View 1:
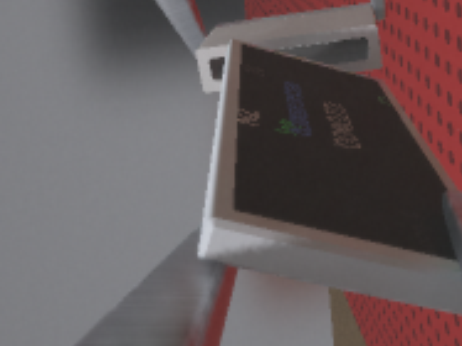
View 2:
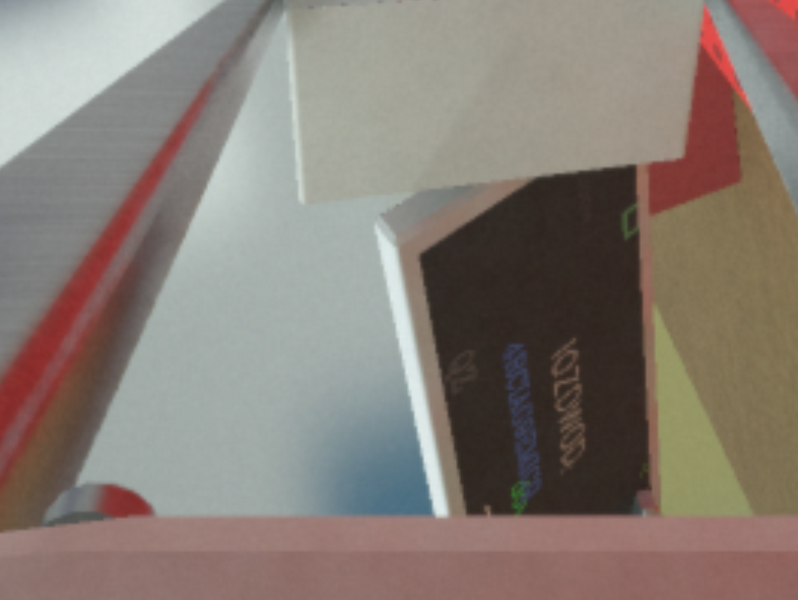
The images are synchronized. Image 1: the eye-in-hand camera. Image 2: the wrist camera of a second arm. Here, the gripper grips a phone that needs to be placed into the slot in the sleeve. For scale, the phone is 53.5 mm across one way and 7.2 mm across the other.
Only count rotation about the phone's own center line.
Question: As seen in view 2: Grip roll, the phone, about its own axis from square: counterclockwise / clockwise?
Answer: counterclockwise

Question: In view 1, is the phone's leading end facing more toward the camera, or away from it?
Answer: away

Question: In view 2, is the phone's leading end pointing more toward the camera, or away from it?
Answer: toward

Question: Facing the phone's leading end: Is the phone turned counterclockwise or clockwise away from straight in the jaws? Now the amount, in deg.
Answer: counterclockwise, 18°
